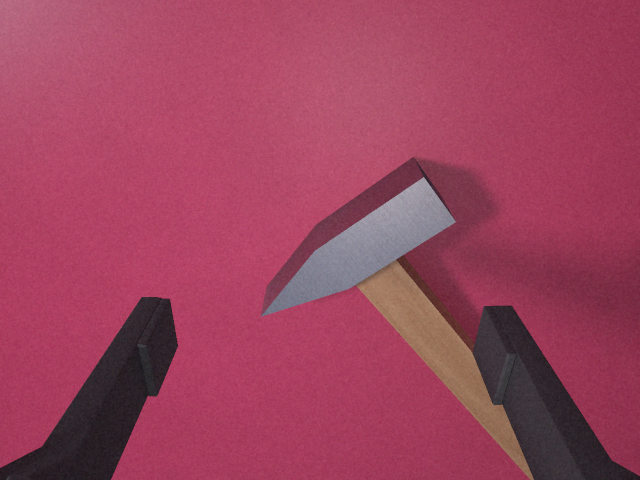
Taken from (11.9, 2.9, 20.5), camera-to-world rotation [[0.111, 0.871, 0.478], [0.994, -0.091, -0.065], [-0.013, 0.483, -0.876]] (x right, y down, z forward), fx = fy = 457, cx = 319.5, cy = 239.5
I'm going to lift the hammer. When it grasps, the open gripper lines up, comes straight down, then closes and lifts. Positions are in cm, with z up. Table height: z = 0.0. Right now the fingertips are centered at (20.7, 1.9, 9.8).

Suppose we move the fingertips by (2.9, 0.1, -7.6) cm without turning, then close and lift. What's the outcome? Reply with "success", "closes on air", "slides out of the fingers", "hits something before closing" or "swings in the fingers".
success

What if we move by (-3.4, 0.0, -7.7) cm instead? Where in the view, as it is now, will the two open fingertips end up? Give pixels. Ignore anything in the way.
(208, 136) and (428, 141)

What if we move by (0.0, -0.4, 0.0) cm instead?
(160, 323) and (462, 330)

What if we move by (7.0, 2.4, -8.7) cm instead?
(300, 316) and (468, 320)

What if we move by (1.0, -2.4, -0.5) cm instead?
(114, 343) and (395, 350)
